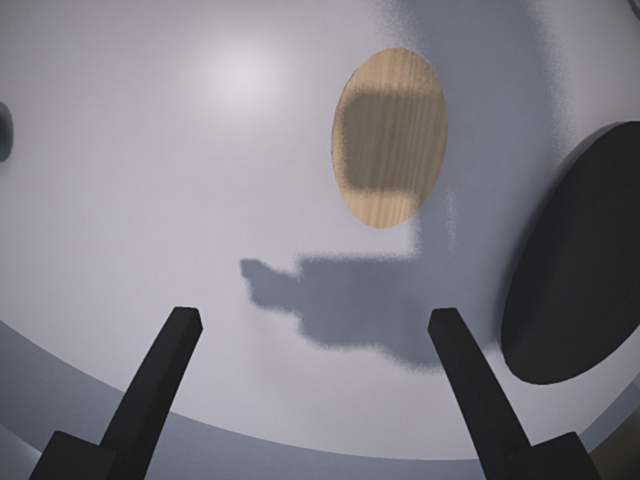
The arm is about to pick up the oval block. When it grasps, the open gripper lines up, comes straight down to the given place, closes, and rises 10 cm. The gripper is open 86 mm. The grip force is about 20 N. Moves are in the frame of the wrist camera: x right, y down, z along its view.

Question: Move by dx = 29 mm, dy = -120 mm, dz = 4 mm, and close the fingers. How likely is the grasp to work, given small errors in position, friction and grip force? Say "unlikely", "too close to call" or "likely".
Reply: unlikely

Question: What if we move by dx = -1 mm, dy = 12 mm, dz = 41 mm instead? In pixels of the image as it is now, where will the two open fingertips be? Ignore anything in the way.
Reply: (228, 322) and (398, 323)

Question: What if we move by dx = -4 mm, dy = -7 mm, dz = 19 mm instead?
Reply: (208, 293) and (407, 294)
